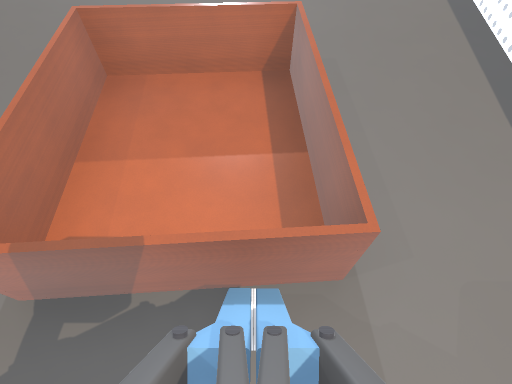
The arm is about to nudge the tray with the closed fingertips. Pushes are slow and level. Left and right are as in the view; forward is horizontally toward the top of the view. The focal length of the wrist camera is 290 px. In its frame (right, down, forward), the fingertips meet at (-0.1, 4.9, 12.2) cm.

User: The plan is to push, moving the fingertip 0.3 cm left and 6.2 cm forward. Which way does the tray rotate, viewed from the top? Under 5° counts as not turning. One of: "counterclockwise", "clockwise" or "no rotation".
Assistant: counterclockwise
